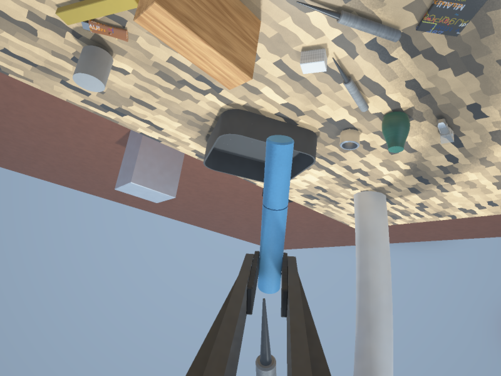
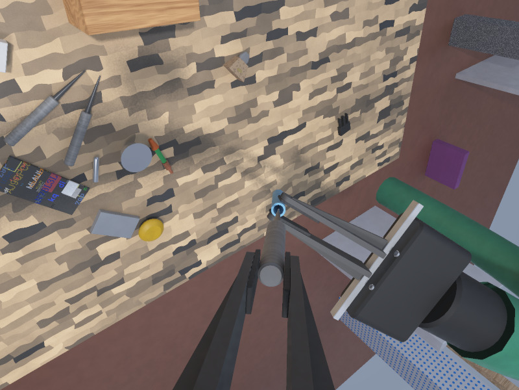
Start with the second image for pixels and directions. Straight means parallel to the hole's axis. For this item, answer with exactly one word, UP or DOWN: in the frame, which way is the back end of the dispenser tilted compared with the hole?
DOWN
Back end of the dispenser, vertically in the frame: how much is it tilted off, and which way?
4°, down
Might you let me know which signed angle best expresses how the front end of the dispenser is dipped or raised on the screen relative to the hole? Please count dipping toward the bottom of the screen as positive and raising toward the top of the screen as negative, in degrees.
-4°
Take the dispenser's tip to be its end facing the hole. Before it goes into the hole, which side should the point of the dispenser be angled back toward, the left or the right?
It should be angled back toward the left.
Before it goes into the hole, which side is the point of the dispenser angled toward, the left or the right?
It's angled toward the right.
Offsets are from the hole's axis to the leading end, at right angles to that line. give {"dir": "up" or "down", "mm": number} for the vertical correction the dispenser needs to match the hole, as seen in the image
{"dir": "down", "mm": 2.1}
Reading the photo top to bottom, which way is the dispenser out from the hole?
Toward the top
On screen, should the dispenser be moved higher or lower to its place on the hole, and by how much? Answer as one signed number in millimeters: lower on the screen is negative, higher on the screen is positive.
-2.1 mm
